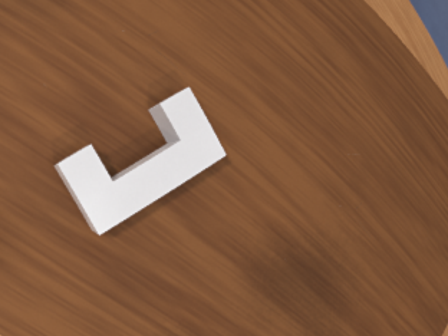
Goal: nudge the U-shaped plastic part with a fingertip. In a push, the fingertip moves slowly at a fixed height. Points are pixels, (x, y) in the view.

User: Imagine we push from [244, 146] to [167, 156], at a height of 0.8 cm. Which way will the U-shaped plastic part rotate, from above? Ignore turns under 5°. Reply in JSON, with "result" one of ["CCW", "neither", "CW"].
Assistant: {"result": "neither"}
